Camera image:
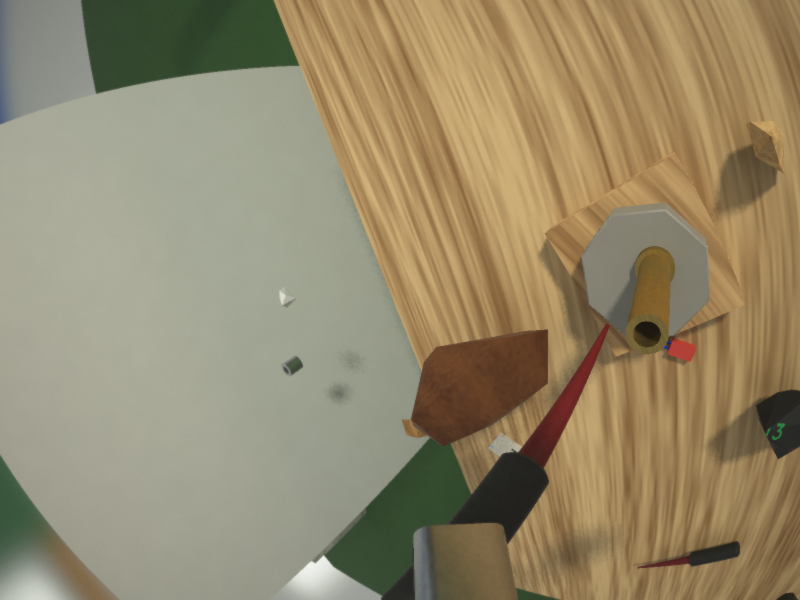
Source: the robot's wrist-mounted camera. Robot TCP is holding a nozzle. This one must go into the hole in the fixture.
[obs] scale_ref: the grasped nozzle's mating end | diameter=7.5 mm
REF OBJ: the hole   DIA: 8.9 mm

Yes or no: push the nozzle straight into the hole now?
No. Tilt the nozzle's back end 6 degrees to the right and 12 degrees nearer to the camera, pivoting on its tip. Move the nozzle 12.9 mm to the right. Then slide it straight in.
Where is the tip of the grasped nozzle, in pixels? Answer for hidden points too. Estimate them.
(607, 325)
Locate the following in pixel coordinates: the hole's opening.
(646, 334)
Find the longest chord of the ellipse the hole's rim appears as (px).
28 px
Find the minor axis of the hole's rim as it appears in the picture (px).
26 px
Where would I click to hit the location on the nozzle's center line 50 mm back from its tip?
(531, 458)
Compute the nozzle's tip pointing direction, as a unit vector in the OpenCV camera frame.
[0.65, -0.57, 0.50]
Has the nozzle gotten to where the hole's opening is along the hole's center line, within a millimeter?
Yes
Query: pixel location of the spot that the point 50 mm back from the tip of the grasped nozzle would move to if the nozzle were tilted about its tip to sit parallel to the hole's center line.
(560, 441)
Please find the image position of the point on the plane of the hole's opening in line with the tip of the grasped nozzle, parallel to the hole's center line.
(607, 325)
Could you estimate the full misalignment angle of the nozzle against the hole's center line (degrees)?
14 degrees
